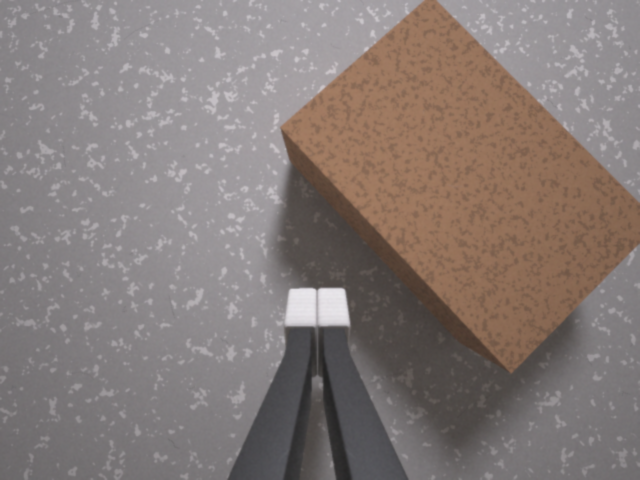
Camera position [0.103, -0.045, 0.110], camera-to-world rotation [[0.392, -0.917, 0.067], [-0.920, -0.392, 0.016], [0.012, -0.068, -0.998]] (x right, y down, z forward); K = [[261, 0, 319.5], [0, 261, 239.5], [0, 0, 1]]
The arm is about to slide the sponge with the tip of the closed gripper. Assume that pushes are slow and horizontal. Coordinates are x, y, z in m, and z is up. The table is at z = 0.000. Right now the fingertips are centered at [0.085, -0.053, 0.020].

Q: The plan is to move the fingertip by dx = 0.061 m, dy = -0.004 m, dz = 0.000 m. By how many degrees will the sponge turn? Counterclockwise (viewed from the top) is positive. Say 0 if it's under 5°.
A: -29

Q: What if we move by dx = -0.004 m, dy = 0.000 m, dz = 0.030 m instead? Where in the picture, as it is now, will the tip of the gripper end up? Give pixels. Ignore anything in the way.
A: [311, 359]

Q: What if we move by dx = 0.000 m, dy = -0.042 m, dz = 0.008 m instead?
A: [442, 373]

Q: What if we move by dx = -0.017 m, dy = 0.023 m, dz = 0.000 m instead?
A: [234, 335]

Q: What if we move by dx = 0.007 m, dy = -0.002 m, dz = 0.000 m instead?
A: [330, 299]
